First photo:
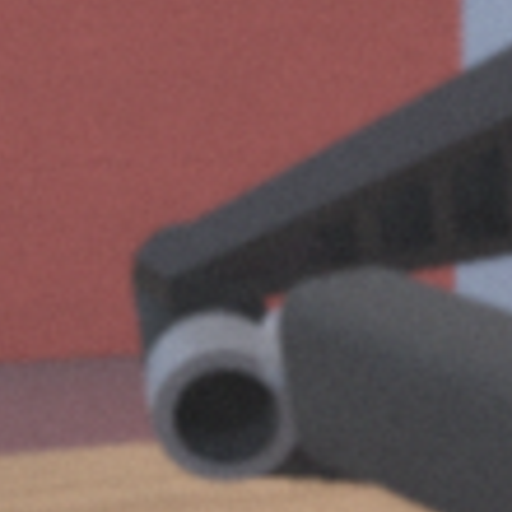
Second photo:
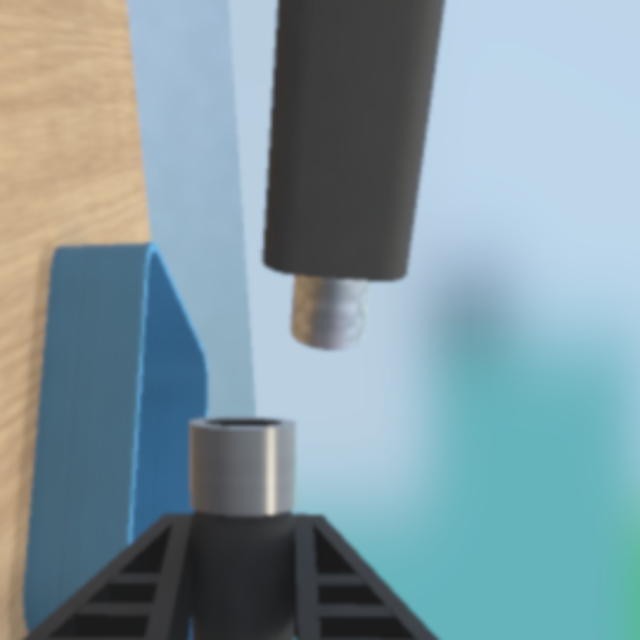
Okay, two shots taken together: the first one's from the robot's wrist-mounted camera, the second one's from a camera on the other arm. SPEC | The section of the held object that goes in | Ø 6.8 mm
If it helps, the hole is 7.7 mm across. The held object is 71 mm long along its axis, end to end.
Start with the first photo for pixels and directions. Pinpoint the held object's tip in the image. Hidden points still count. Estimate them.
(301, 344)
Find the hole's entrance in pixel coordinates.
(227, 417)
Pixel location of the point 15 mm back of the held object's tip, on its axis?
(410, 387)
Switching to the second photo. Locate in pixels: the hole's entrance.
(243, 422)
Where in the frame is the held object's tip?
(326, 335)
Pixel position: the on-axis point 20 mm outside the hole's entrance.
(242, 206)
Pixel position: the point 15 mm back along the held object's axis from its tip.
(343, 166)
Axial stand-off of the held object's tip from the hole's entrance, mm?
8.6 mm
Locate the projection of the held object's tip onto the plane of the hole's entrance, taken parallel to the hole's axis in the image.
(324, 430)
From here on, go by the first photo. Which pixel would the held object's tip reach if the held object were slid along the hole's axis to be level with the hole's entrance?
(289, 307)
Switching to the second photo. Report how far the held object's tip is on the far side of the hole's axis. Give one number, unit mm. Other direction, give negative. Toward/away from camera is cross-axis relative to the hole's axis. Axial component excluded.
-5.5
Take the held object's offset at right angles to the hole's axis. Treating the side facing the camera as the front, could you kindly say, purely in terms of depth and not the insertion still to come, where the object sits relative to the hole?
In front of it
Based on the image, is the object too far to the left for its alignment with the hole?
No
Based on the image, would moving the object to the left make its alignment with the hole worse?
No
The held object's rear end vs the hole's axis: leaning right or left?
Right
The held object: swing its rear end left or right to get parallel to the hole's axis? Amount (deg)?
4 degrees left
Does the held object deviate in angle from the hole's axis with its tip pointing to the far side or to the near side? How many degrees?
22 degrees to the far side
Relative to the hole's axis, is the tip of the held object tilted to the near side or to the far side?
Far side
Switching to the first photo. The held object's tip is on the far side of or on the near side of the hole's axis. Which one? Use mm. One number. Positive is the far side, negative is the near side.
-7.2
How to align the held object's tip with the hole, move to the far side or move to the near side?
Far side
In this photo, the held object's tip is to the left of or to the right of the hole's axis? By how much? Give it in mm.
6.4 mm right
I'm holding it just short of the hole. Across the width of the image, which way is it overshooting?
To the right.
